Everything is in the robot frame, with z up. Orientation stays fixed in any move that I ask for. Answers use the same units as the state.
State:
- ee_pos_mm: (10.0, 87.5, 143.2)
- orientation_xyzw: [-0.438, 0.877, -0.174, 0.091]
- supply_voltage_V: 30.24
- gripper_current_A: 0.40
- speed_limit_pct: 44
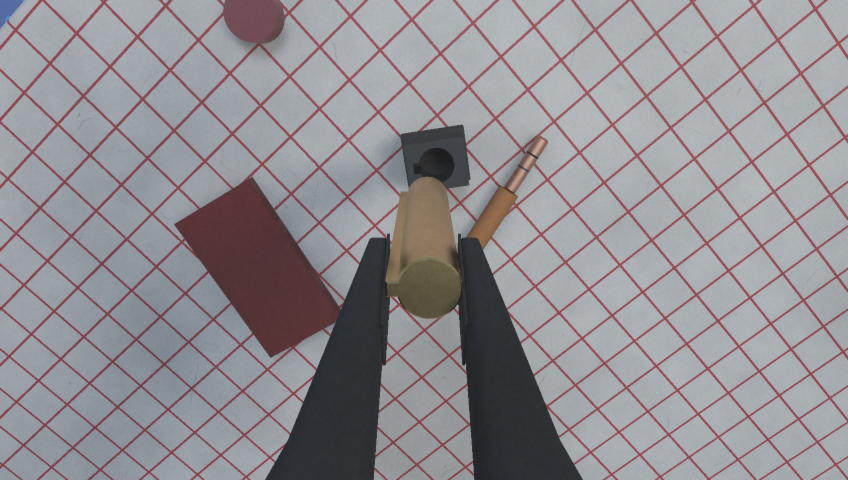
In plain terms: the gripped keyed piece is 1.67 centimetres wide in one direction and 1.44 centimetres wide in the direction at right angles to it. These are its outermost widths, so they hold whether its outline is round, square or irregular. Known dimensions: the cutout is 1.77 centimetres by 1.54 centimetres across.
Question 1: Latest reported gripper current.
0.40 A
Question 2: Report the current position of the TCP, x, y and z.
(10.0, 87.5, 143.2)
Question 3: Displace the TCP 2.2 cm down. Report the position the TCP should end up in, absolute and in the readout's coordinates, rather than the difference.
(10.0, 87.5, 121.2)
